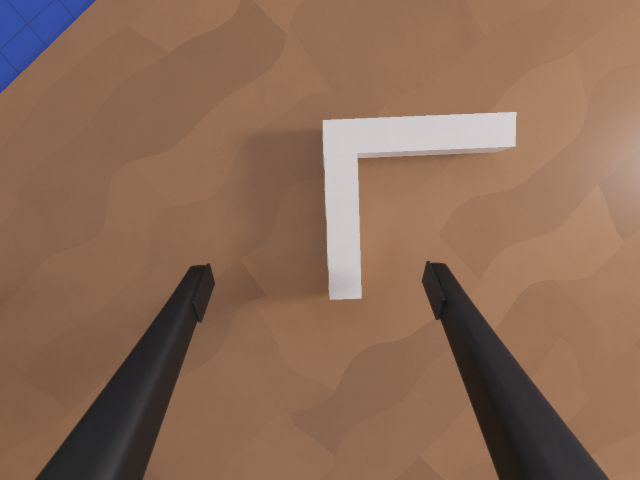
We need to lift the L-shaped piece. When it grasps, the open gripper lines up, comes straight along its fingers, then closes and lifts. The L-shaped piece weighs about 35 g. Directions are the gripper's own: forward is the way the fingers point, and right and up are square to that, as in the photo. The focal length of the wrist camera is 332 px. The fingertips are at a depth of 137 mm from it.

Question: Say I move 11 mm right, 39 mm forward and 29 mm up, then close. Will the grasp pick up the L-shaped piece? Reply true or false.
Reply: true
